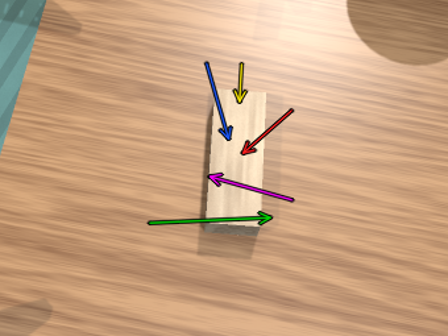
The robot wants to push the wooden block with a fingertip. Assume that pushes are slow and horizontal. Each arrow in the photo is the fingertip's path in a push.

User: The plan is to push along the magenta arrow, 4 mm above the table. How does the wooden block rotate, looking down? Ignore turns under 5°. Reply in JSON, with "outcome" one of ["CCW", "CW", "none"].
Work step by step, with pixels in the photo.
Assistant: The push goes from (292, 200) to (210, 176).
In the photo, it goes mostly left.
The center of mass is at (235, 161).
The push's line passes below the center of mass.
Pushing left, below the center of mass, turns it clockwise.
Answer: {"outcome": "CW"}
